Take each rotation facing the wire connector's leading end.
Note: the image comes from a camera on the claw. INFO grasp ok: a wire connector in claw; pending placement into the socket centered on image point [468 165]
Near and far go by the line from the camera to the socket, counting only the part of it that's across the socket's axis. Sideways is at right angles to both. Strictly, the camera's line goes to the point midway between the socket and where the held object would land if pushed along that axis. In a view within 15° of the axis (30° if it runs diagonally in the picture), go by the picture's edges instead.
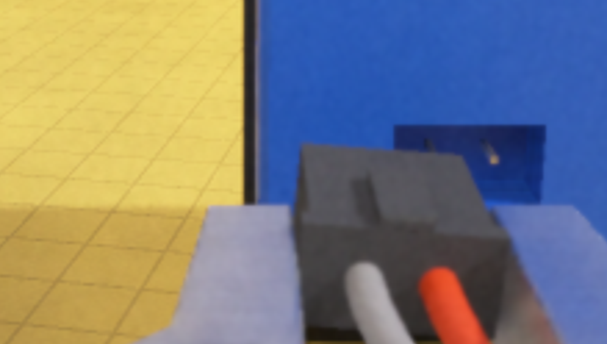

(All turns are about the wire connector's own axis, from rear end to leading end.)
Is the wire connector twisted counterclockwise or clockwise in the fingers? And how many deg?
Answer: 5° counterclockwise
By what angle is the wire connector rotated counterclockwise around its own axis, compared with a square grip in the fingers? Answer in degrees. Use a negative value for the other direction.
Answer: 5
